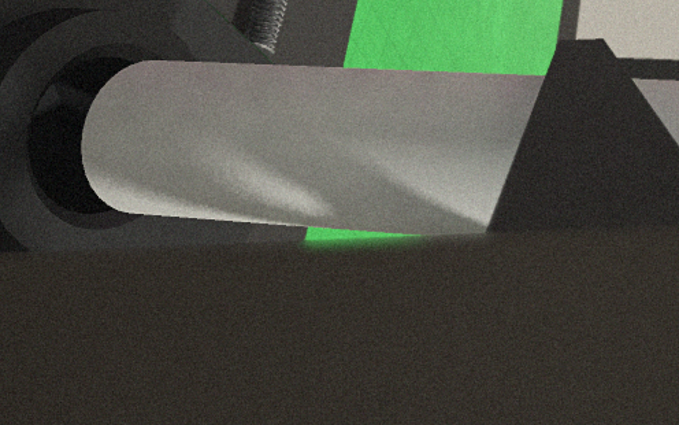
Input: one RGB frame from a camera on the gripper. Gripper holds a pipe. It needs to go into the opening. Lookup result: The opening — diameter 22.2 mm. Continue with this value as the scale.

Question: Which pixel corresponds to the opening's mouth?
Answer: (120, 135)

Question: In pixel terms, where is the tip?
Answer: (152, 135)

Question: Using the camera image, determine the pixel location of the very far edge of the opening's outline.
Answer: (180, 138)

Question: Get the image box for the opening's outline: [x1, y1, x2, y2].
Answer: [43, 58, 180, 214]

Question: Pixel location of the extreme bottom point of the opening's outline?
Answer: (107, 214)

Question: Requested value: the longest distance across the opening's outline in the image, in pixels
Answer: 161 px

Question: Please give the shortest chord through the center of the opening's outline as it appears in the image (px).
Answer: 134 px

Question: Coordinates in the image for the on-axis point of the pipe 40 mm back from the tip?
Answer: (424, 151)

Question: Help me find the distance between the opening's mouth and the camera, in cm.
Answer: 10.7 cm

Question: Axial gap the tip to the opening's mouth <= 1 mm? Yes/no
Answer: No

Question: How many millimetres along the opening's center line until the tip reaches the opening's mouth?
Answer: 5.2 mm

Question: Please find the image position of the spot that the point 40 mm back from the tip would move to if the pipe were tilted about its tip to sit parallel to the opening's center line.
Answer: (424, 151)

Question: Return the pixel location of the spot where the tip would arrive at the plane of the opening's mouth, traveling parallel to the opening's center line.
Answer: (119, 134)

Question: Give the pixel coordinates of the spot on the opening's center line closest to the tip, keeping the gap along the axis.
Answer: (153, 137)

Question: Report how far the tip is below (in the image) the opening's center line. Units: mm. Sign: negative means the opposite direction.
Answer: -0.2

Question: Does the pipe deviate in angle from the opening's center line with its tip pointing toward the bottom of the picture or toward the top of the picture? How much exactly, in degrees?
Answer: 0°
